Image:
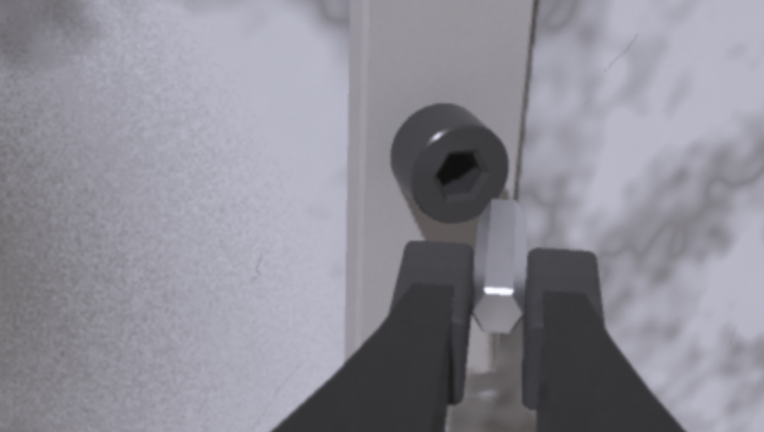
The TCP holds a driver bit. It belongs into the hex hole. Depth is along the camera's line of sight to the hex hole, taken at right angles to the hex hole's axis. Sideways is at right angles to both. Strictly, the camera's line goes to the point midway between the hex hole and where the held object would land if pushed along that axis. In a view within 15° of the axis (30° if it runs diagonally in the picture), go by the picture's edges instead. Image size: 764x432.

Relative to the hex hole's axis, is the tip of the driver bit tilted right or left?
right

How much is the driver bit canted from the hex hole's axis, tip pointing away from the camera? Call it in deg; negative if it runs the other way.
20

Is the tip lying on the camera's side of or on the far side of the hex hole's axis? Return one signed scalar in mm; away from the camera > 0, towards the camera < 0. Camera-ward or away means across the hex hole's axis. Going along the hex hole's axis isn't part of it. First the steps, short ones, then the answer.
Tip at x=502, y=218, hex hole at x=461, y=176
Gap along the axis ≈ 7.6 mm
Pushed straight in, it lands at x=484, y=199
Its miss has a component of 32.1 px away from the camera
Scale that way ≈ 5.12 px/mm
Offset = 32.1 / 5.12 = 6.3 mm
=> 6.3

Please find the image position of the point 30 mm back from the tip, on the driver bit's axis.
x=498, y=302

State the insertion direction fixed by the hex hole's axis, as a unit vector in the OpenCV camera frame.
[-0.43, -0.52, 0.74]

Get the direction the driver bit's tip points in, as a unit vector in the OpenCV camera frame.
[0.00, -0.50, 0.87]

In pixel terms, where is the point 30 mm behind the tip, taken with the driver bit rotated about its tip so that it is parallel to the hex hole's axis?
x=590, y=307
